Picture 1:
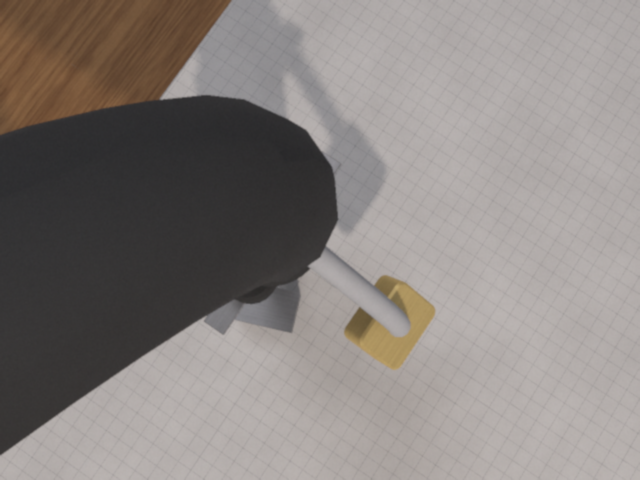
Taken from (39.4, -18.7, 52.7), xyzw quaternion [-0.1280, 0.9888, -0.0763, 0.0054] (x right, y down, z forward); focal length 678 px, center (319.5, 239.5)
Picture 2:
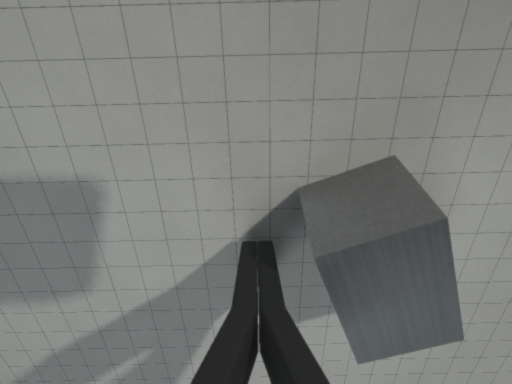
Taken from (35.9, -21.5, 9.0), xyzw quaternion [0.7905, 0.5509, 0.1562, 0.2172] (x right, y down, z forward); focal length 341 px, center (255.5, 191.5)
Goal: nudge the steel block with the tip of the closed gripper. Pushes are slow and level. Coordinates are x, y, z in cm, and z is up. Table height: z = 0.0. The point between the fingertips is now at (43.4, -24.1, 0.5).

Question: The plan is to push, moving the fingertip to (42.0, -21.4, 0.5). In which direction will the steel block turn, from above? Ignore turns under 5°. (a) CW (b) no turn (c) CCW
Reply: a

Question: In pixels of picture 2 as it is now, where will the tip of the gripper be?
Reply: (325, 209)

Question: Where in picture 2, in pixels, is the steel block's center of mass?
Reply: (376, 259)

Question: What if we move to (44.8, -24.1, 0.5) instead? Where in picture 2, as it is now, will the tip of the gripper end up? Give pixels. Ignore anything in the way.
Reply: (271, 293)

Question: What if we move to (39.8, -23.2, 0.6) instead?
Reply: (245, 166)

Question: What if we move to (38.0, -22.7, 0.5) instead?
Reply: (235, 99)
